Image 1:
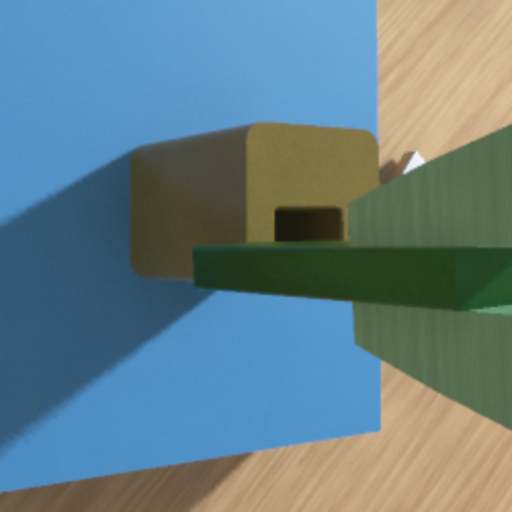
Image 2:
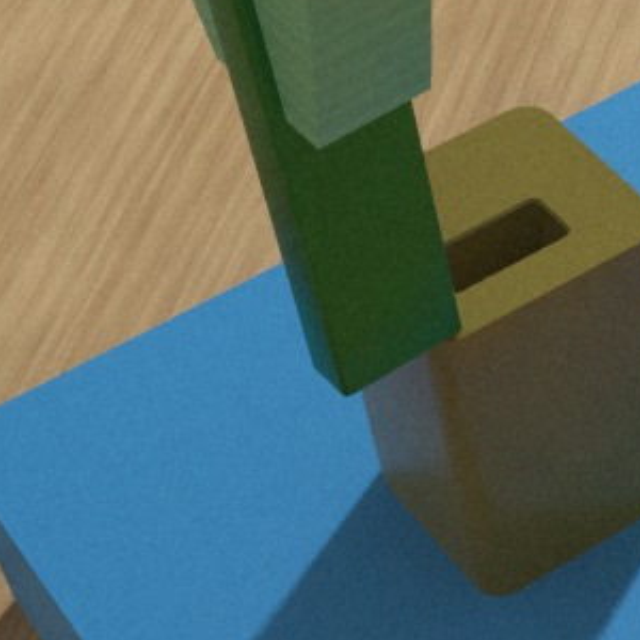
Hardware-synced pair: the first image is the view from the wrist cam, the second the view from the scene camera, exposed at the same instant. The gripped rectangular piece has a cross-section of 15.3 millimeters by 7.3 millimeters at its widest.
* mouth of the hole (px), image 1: (309, 228)
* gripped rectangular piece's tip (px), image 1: (231, 264)
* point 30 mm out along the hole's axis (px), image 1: (434, 225)
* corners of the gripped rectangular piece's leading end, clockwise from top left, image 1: (192, 246), (266, 240), (268, 282), (194, 289)
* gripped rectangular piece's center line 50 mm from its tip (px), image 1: (457, 273)
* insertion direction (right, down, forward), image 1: [-0.52, 0.02, 0.85]
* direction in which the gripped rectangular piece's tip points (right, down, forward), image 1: [-0.51, 0.02, 0.86]
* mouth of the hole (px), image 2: (494, 244)
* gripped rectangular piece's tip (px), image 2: (387, 345)
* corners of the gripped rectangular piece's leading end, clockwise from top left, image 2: (309, 362), (427, 294), (465, 328), (345, 399)
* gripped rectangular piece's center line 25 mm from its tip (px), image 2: (343, 170)
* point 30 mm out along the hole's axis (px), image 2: (453, 30)
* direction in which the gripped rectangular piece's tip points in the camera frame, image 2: [0.07, 0.69, 0.72]
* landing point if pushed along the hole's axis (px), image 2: (387, 346)
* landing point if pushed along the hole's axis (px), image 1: (230, 264)
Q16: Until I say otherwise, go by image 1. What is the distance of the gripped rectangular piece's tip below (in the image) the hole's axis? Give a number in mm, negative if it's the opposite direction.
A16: 7
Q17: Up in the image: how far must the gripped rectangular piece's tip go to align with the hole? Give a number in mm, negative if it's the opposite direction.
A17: 7
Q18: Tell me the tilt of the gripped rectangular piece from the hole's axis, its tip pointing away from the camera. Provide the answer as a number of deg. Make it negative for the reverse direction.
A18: 0
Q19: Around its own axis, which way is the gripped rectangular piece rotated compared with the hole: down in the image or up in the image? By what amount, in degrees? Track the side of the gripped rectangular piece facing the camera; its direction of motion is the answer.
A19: down, 3 degrees
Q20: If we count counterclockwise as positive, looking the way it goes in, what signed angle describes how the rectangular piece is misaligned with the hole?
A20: 3°
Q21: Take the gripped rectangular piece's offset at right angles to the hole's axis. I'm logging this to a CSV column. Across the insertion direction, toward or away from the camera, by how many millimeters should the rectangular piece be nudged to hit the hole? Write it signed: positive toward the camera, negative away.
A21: -17
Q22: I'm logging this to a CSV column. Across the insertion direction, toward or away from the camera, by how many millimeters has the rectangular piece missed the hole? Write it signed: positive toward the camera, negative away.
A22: 17
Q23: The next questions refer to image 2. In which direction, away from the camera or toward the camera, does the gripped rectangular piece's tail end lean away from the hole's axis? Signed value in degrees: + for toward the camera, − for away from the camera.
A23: 0
